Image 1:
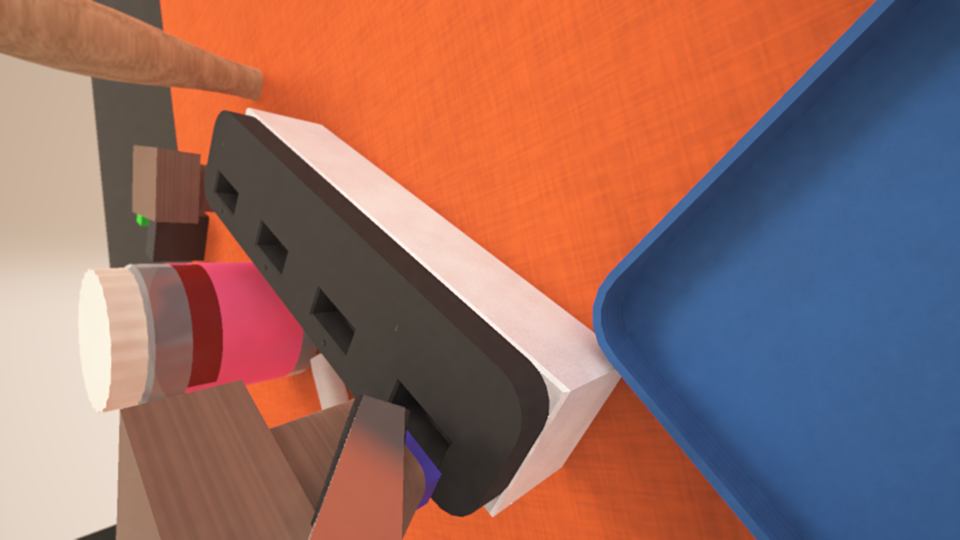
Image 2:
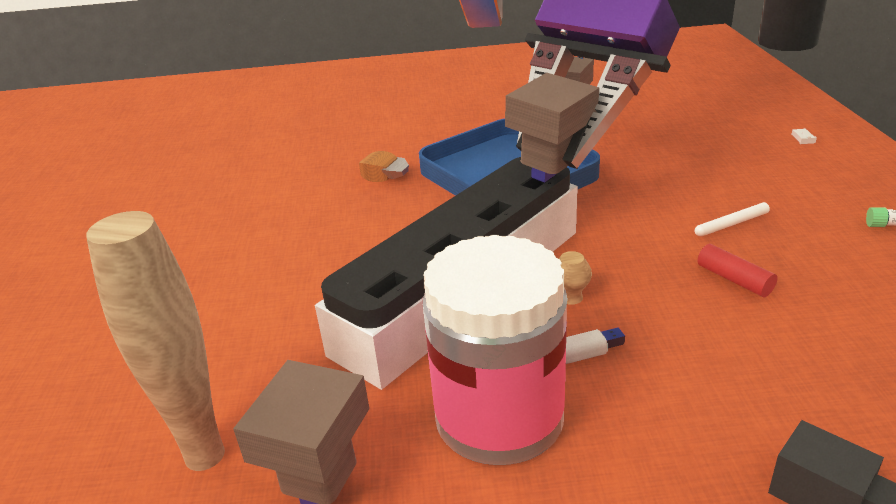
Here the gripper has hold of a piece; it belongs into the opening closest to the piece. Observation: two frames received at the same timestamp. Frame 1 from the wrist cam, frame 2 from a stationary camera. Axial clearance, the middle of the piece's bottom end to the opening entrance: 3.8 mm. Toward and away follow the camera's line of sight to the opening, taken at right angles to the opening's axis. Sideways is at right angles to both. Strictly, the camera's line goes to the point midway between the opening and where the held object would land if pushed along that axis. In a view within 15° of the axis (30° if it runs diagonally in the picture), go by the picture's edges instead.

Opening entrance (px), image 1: (416, 424)
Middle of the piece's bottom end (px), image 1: (410, 454)
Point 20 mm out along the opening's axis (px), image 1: (352, 449)
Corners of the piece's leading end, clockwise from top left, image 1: (393, 411), (441, 474), (429, 499), (383, 436)
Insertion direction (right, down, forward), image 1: [0.64, -0.03, 0.77]
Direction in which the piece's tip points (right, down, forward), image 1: [0.68, -0.08, 0.73]
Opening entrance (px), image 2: (538, 179)
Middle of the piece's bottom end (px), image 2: (547, 173)
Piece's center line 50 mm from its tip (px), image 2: (552, 101)
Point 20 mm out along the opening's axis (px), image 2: (538, 151)
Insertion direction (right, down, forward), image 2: [0.07, 0.83, 0.55]
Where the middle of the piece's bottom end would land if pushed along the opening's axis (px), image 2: (547, 178)
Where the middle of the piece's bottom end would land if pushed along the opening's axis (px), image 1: (421, 449)
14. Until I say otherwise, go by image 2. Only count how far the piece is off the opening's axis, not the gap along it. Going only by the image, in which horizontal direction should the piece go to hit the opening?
Leftward
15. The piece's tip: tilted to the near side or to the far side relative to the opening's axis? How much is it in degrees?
Far side, 3°
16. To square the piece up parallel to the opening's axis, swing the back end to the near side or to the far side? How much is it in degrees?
Far side, 3°
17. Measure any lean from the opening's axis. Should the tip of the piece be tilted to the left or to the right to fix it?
The tip should be tilted to the right.
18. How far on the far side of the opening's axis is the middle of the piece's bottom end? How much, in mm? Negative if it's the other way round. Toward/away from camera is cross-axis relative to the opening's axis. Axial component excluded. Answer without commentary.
2
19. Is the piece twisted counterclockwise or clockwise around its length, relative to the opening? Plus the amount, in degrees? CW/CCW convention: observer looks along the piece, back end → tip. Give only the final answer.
0°
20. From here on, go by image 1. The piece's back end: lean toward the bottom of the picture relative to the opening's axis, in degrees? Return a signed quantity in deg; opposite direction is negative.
1
